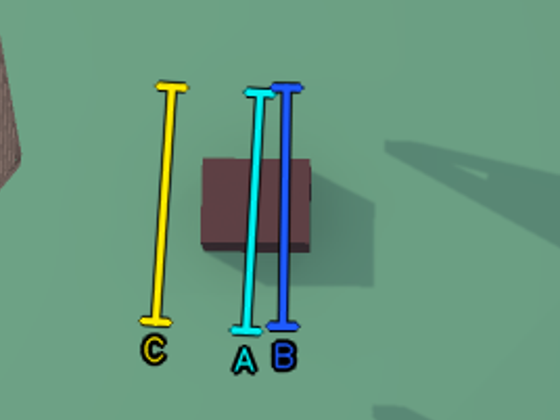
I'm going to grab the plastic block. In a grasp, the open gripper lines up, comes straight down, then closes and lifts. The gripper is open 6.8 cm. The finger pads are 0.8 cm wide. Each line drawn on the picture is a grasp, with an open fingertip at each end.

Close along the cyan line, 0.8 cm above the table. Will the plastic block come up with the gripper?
Yes
